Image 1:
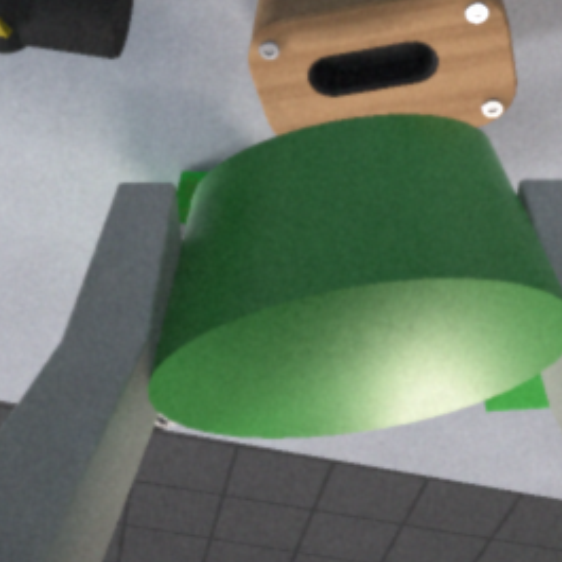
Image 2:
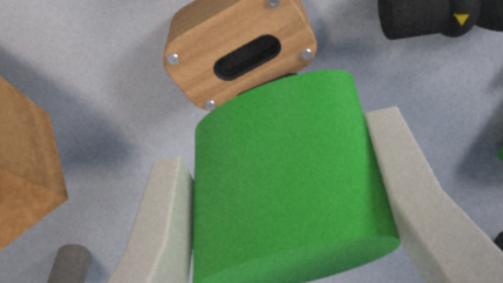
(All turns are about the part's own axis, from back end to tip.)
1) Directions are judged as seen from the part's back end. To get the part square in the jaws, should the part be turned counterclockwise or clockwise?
clockwise
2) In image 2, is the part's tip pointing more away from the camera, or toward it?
away
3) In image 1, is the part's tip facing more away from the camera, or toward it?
away
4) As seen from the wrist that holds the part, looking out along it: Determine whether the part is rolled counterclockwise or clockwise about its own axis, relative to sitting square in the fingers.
counterclockwise
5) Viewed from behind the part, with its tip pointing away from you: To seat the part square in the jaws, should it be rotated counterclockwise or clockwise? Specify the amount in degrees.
12 deg clockwise
